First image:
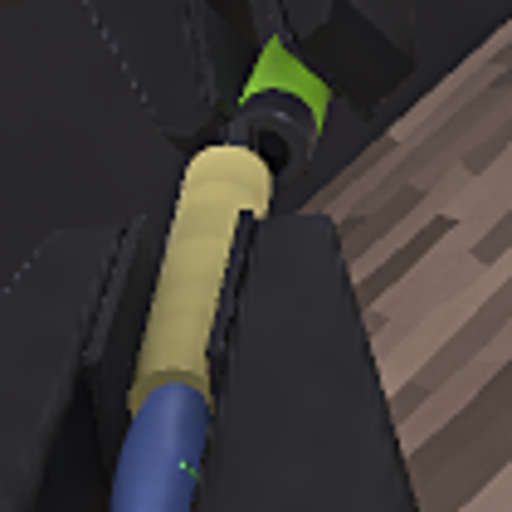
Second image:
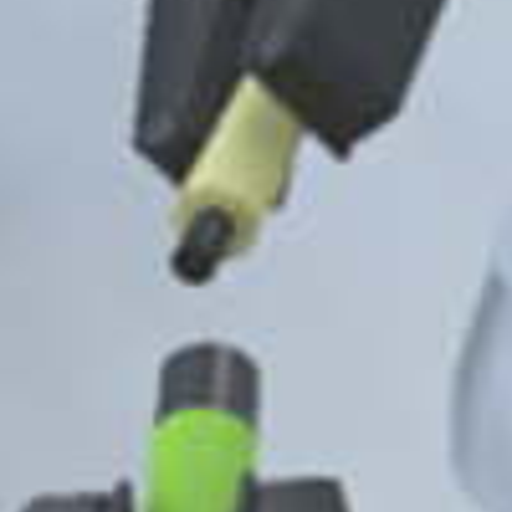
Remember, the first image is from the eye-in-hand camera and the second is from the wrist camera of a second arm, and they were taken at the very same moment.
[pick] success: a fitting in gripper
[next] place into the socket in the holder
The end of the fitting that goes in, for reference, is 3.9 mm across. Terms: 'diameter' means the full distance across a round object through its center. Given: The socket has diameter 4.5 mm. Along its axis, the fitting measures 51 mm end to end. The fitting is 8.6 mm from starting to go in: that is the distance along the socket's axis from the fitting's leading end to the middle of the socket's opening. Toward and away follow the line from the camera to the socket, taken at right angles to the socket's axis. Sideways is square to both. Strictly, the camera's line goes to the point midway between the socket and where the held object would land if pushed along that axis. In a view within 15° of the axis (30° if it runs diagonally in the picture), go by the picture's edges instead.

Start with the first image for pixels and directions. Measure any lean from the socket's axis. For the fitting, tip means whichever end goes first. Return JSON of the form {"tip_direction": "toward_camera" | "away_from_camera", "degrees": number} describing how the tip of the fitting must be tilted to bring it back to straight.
{"tip_direction": "away_from_camera", "degrees": 14}

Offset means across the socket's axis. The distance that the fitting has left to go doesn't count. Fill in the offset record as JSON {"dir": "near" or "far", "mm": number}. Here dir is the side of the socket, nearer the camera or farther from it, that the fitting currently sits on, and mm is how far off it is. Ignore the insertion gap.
{"dir": "near", "mm": 3.0}
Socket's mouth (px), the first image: (265, 153)
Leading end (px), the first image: (237, 140)
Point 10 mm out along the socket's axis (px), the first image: (252, 187)
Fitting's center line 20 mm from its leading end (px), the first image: (207, 274)
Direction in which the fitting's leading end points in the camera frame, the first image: [0.02, -0.48, 0.88]
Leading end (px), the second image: (192, 267)
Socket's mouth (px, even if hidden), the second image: (211, 374)
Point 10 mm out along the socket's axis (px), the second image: (219, 287)
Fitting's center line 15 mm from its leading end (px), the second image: (240, 175)
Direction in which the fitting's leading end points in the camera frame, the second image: [-0.15, 0.51, -0.85]
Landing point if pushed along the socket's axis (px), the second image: (184, 341)
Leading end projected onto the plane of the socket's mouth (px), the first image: (249, 112)

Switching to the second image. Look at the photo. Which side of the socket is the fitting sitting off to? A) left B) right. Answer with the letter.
A
